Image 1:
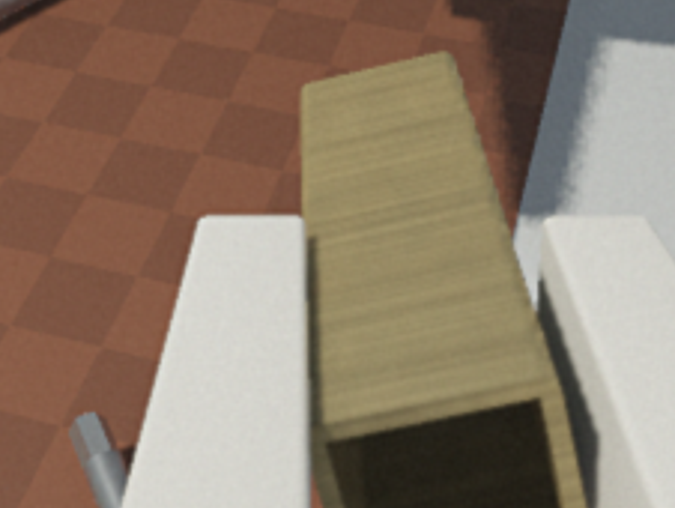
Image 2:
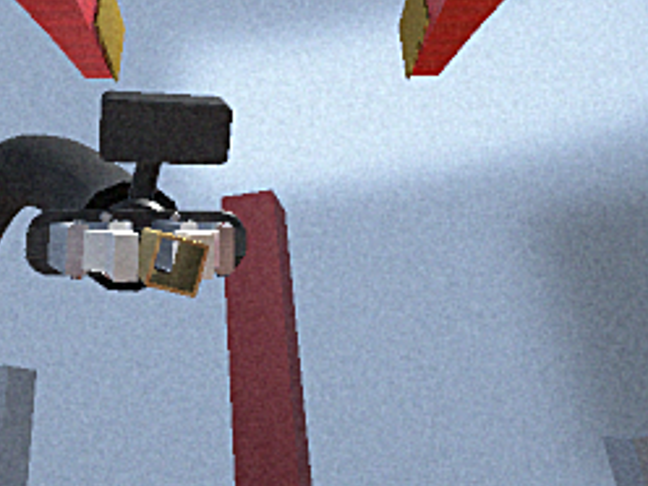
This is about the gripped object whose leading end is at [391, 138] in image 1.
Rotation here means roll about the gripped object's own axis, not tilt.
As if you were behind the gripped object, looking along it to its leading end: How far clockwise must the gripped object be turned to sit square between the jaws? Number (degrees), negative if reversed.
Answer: 14
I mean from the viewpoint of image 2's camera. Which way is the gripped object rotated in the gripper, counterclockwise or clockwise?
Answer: Clockwise
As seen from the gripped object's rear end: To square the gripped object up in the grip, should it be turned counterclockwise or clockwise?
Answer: Clockwise
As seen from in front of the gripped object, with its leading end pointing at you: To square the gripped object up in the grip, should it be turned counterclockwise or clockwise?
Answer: Counterclockwise
